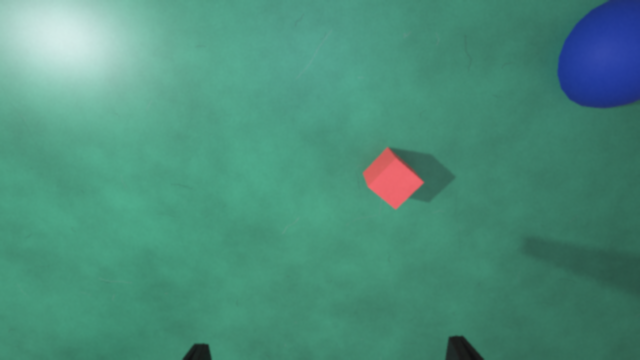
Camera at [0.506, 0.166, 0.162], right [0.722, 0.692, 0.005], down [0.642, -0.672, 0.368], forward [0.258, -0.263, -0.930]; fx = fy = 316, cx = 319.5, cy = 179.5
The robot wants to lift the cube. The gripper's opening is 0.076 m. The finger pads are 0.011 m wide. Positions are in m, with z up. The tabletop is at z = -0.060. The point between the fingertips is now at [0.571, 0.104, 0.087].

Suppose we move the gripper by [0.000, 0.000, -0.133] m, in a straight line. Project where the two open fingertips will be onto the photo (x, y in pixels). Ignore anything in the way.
[270, 191] and [376, 187]

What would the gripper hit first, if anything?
The cube
